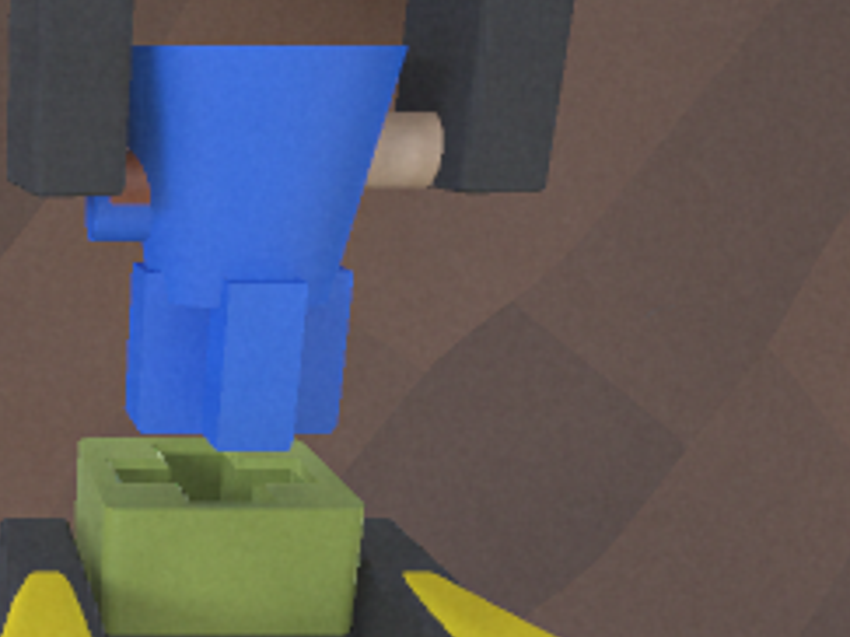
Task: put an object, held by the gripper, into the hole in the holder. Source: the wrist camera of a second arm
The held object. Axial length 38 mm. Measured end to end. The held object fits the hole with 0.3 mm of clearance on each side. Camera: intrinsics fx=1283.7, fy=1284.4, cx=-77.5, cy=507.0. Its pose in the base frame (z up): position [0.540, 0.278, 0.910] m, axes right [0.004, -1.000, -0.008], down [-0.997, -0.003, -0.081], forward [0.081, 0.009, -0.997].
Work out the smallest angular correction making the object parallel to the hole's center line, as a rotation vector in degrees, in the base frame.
[0, 0, 0]
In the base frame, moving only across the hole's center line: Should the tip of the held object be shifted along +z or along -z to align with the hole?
-z
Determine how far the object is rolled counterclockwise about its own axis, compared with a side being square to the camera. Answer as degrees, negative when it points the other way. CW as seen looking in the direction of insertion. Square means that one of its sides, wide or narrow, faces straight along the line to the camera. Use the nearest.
15
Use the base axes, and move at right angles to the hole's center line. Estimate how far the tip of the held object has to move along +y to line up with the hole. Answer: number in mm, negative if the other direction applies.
-1.3
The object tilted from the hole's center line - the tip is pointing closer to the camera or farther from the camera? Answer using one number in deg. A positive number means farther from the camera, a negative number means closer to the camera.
0
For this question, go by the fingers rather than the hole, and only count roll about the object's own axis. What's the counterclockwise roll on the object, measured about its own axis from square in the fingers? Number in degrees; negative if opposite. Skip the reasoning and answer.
-3
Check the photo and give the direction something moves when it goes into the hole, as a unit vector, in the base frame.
[-0.92, 0.00, -0.40]
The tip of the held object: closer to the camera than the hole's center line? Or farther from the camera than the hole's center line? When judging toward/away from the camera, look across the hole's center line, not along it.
closer
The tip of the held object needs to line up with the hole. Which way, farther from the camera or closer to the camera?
farther
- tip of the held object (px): (227, 425)
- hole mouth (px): (210, 470)
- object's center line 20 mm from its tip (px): (242, 237)
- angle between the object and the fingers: 0°
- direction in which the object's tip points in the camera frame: [0.00, 0.95, 0.33]
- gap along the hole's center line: 9.1 mm
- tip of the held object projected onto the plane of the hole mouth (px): (221, 504)
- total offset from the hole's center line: 12.6 mm
